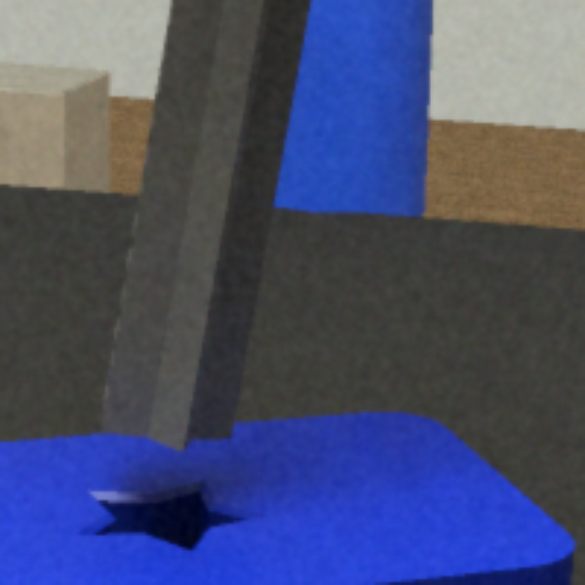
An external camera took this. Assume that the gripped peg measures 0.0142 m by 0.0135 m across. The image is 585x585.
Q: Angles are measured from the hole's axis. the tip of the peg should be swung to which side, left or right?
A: right
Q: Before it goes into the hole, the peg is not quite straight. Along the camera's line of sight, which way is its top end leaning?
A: Away from the camera
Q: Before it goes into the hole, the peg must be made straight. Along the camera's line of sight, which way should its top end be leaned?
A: Toward the camera
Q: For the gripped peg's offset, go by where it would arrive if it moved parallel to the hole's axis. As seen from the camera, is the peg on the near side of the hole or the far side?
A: far
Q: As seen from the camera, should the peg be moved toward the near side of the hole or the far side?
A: near
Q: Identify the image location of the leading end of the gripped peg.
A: (159, 428)
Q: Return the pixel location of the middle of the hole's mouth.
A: (166, 513)
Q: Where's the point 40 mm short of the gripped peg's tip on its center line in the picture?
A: (226, 50)
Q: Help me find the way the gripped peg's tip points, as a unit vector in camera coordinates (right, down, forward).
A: [-0.19, 0.96, 0.19]
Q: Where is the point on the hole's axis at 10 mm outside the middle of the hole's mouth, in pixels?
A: (167, 422)
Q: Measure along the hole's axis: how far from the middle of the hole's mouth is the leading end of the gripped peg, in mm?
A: 8 mm
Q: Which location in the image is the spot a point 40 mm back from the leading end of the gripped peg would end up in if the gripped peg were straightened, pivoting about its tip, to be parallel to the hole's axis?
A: (163, 45)
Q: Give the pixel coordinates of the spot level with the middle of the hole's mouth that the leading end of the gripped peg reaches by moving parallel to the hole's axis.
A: (159, 504)
